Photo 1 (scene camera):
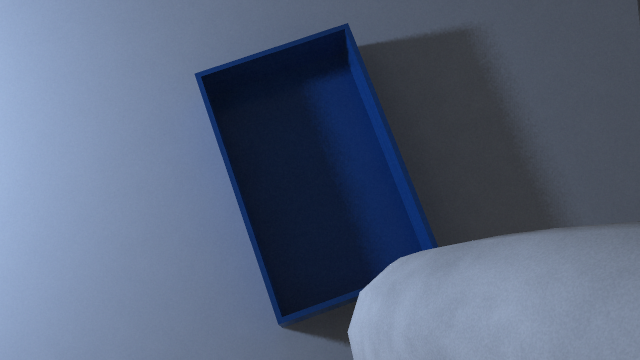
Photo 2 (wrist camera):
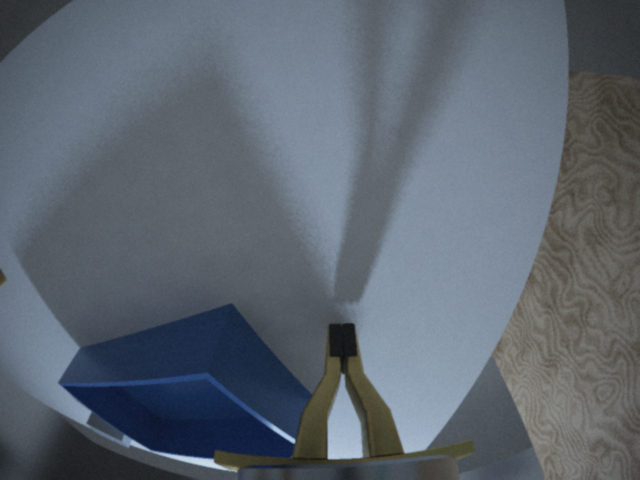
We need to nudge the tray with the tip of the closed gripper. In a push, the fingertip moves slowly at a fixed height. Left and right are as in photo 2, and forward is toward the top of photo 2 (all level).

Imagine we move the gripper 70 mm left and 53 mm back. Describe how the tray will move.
It slides along with almost no turn.
